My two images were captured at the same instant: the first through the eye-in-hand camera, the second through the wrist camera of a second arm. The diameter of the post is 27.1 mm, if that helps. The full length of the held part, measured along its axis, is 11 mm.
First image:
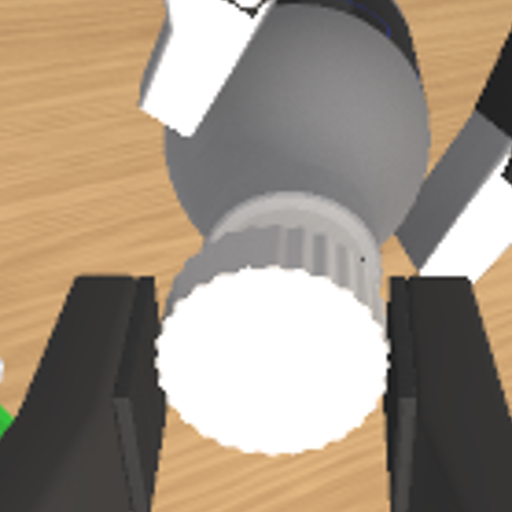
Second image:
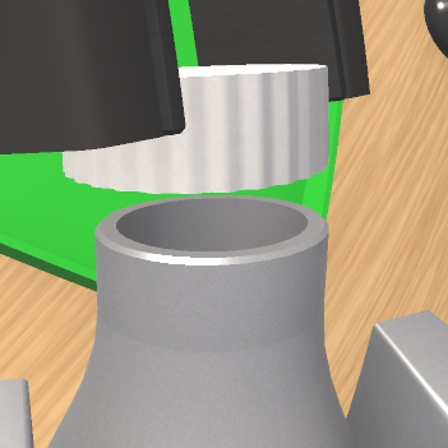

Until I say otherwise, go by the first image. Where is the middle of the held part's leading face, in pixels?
(275, 320)

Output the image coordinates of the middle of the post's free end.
(290, 274)

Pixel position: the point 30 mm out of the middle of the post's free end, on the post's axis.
(284, 403)

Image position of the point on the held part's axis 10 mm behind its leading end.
(272, 361)

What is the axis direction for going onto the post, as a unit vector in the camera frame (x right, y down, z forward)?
[0.00, -0.52, 0.85]

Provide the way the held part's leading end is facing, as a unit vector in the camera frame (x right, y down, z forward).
[0.00, -0.52, 0.85]

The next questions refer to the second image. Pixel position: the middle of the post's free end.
(212, 221)

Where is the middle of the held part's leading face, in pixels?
(195, 163)

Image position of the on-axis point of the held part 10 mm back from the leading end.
(193, 79)

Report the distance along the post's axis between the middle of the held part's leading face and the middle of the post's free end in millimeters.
6.0 mm

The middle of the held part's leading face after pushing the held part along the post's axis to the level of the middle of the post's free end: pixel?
(196, 212)

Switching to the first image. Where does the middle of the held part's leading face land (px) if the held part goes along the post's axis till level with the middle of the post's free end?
(277, 297)

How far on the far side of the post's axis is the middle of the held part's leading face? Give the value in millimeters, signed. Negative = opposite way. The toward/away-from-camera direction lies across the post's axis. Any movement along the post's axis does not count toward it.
4.2

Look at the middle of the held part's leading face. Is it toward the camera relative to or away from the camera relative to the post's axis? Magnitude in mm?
away, 4.2 mm

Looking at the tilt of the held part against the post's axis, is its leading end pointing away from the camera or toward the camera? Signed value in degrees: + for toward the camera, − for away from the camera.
0

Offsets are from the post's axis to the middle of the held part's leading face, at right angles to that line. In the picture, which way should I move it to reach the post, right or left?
right
